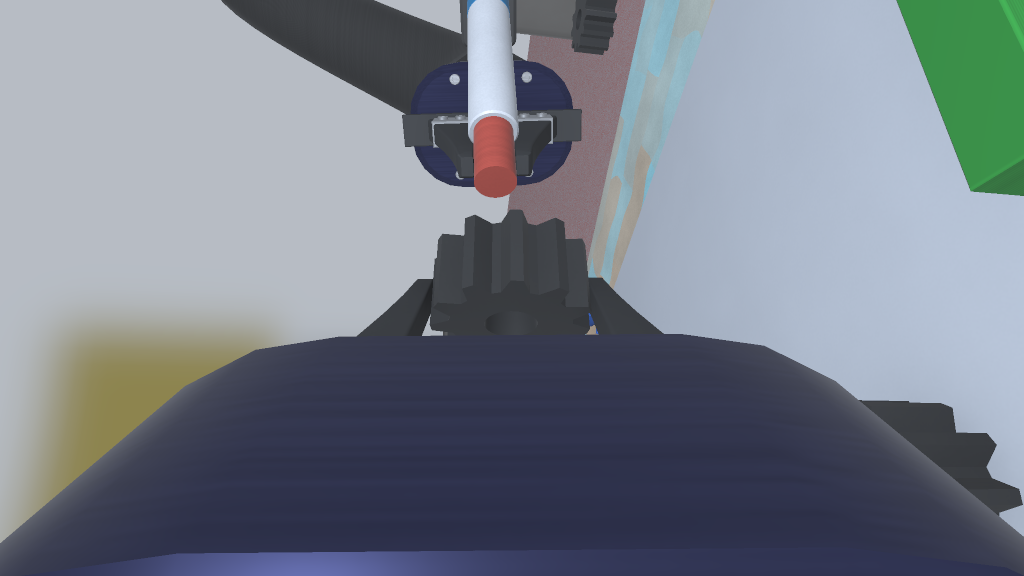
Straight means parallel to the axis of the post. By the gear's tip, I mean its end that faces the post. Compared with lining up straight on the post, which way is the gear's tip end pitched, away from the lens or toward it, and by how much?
Toward the lens, 4°
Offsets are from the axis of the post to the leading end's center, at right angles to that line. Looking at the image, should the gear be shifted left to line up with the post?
Yes
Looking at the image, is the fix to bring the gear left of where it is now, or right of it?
The fix is to bring it left.
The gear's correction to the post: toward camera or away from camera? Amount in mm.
Toward camera, 0.9 mm.
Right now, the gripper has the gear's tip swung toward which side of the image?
Right
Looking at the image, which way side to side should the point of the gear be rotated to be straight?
Left
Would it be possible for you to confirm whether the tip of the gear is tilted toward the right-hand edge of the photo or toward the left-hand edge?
It is tilted toward the right-hand edge.
